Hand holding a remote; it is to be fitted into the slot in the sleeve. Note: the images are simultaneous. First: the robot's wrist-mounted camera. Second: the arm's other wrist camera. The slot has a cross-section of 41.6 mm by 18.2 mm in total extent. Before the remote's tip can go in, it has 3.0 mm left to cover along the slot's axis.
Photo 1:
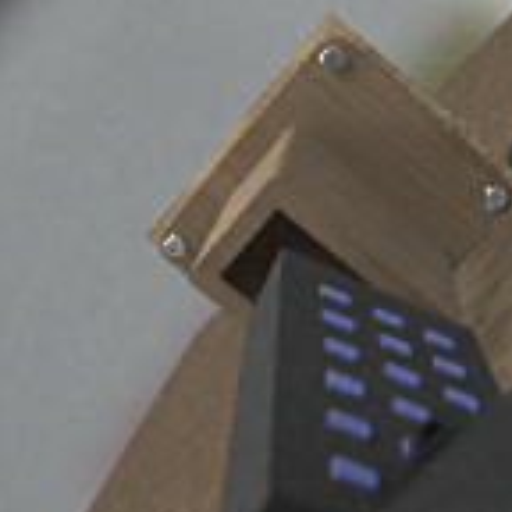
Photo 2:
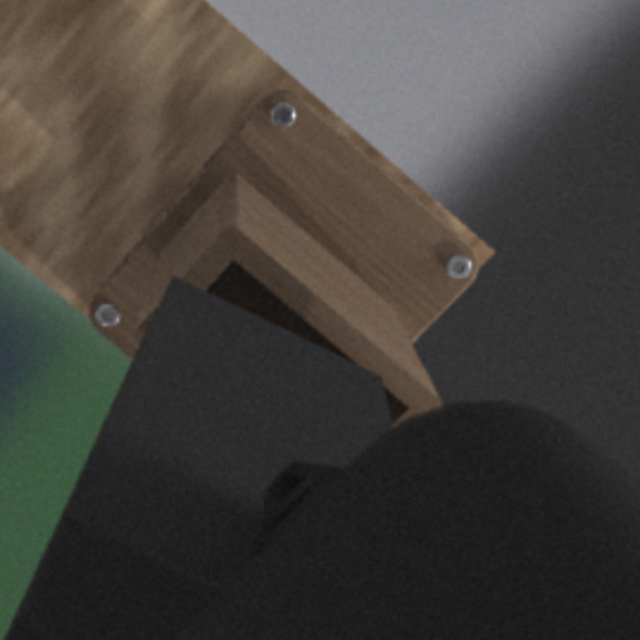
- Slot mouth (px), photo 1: [330, 309]
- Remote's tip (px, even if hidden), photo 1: [360, 325]
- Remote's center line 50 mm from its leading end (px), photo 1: [381, 451]
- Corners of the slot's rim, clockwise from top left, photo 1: [277, 207], [441, 341], [379, 404], [217, 276]
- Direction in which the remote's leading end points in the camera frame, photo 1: [0.00, -0.26, 0.97]
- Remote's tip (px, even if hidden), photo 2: [256, 364]
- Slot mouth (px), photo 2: [287, 370]
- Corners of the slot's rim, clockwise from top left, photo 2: [233, 259], [409, 408], [340, 477], [166, 333]
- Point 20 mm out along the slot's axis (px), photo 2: [293, 414]
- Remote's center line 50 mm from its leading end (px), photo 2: [240, 499]
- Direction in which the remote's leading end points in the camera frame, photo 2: [0.15, -0.25, 0.96]
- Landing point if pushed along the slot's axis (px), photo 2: [255, 358]
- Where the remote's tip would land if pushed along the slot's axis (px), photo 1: [360, 320]
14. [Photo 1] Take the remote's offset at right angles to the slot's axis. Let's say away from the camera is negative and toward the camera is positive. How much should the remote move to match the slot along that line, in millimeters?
+2 mm
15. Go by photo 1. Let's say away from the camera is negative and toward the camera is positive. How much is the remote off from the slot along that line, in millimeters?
-2 mm
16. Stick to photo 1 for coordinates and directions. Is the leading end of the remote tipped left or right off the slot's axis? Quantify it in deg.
Left, 3.3°
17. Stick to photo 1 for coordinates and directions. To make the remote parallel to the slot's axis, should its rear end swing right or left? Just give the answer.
Left
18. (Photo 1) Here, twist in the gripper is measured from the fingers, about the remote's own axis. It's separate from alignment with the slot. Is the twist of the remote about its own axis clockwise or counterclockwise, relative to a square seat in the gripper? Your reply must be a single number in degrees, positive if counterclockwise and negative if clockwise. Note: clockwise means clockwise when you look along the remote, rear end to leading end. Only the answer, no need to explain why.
15.3
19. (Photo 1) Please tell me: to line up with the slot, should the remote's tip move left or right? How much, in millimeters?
Left, 6 mm
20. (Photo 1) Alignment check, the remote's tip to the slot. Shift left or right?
Left
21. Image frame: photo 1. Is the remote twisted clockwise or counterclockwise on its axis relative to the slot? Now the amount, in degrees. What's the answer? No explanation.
Counterclockwise, 15.3°
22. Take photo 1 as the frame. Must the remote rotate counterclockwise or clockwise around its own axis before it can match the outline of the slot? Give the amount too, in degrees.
Clockwise, 15.3°
